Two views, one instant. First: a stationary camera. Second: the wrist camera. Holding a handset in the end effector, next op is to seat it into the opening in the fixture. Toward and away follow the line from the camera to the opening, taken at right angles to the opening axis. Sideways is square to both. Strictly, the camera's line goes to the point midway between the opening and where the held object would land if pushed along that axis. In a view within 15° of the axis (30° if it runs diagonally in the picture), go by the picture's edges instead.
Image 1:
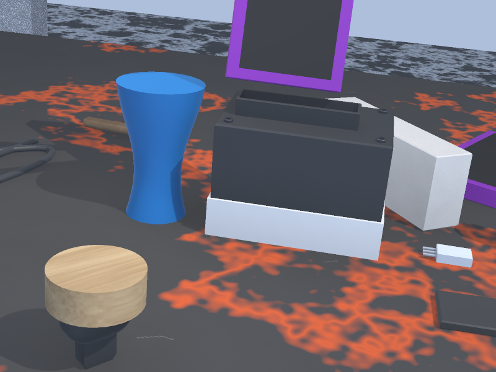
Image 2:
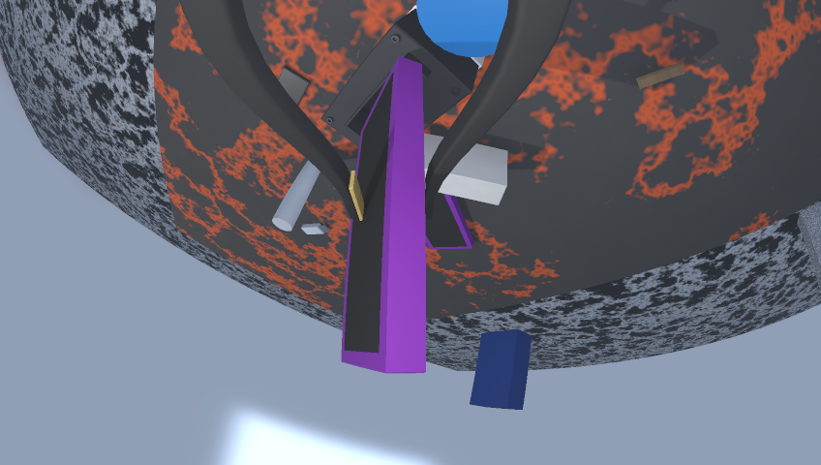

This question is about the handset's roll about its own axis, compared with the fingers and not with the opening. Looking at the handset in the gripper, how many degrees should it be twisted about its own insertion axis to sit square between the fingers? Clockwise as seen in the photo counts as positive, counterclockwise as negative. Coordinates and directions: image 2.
-24°
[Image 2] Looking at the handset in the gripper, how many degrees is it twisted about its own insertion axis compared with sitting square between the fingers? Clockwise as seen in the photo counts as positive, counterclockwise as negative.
24°
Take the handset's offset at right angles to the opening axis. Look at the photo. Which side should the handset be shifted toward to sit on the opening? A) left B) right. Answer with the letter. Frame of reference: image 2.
A
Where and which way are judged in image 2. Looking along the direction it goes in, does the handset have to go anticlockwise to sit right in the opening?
No
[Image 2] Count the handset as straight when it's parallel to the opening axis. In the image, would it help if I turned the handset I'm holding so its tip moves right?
Yes
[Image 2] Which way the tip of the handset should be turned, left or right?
It should be turned to the right.
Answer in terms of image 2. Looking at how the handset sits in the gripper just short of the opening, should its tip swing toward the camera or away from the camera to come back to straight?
Its tip should swing 2° away from the camera.
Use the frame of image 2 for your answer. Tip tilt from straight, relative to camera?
2° toward the camera.
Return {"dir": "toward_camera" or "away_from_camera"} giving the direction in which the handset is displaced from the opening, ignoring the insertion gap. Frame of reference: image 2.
{"dir": "toward_camera"}
